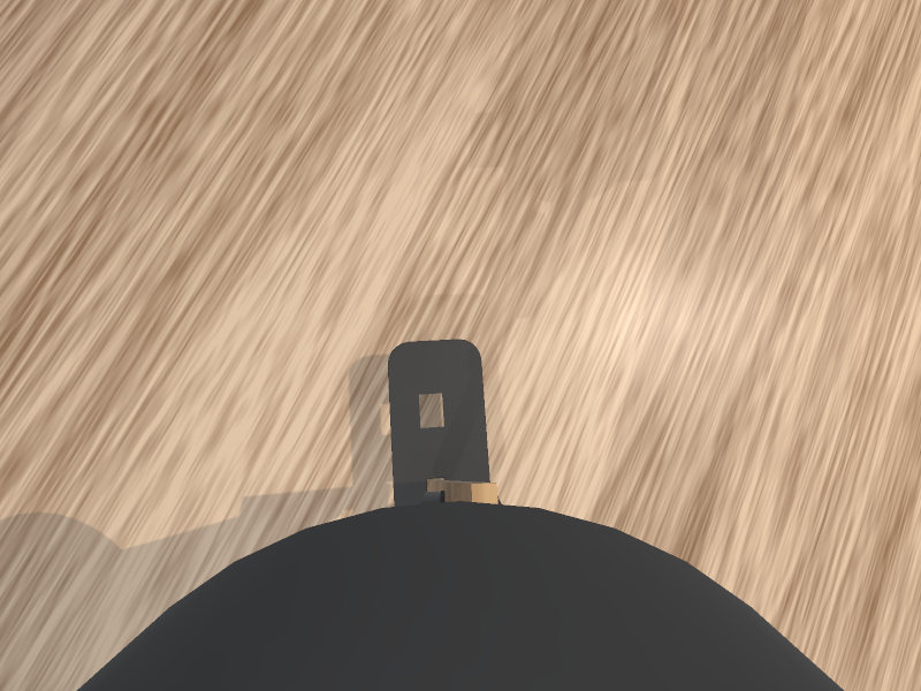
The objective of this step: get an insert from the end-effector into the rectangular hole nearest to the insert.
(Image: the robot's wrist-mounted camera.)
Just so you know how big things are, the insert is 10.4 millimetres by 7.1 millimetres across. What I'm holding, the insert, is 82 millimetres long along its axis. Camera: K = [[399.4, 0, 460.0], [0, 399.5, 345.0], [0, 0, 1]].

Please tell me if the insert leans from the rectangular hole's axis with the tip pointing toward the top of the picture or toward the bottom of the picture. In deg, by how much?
12° down
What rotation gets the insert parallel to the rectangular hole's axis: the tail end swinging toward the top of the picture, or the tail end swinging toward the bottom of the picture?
Down
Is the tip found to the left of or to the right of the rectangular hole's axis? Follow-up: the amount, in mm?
0 mm
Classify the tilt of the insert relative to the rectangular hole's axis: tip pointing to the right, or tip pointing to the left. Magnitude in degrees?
5° left
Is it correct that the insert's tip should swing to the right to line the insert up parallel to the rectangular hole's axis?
Yes
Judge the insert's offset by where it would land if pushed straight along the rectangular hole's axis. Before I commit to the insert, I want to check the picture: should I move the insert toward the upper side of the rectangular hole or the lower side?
Move it toward the lower side in the picture.
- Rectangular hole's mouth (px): [436, 491]
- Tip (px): [436, 492]
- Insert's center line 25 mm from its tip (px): [446, 494]
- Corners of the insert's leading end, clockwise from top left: [428, 480], [443, 480], [444, 504], [428, 505]
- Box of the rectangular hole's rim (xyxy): [426, 478, 445, 504]
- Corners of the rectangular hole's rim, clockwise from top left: [426, 479], [444, 478], [445, 503], [428, 504]
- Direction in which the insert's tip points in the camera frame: [-0.21, 0.30, 0.93]
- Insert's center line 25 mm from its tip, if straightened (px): [440, 508]
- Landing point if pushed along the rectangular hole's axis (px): [435, 489]
